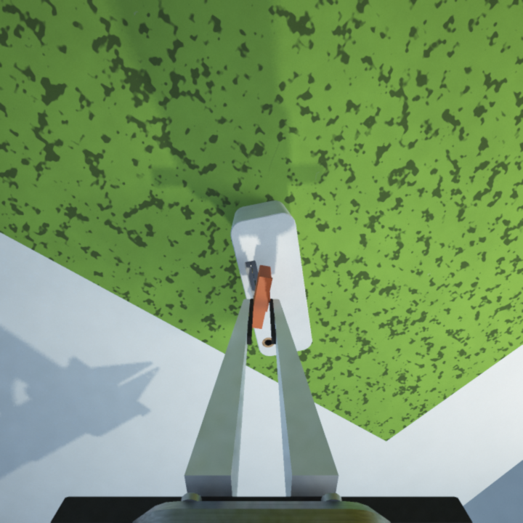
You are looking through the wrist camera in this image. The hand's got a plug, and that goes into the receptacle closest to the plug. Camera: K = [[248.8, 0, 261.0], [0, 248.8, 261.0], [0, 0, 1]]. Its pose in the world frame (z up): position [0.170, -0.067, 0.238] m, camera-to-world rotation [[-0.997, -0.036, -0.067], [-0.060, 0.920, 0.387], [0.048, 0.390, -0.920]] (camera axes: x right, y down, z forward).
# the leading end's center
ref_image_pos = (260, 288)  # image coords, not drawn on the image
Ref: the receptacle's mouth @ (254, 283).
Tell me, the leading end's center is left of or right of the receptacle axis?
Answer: Right
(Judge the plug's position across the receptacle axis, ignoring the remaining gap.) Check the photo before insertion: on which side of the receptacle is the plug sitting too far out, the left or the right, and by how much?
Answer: The right, 4.6 mm
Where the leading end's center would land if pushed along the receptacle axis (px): (260, 281)
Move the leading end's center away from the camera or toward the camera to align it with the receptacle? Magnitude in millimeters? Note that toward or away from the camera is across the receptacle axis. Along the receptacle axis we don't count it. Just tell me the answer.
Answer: 0.7 mm away
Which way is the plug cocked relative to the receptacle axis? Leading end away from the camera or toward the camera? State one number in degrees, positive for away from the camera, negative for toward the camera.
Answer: 3
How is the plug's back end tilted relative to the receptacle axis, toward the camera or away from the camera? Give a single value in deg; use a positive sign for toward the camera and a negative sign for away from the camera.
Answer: 3
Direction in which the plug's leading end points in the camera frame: [0.00, -0.35, 0.94]
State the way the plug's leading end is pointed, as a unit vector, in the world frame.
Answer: [-0.05, 0.04, -1.00]
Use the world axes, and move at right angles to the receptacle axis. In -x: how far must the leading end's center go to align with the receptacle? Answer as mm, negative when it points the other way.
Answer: -4.5
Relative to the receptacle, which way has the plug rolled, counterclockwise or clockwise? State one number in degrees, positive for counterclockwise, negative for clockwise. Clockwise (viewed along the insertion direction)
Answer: -21
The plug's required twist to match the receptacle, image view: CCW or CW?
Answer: CCW
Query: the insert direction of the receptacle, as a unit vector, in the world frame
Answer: [0.00, 0.00, -1.00]
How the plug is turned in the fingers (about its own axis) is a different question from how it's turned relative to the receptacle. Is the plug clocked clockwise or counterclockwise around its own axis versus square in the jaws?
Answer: Clockwise
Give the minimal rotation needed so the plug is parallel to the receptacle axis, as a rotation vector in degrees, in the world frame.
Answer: [-2, -3, 0]
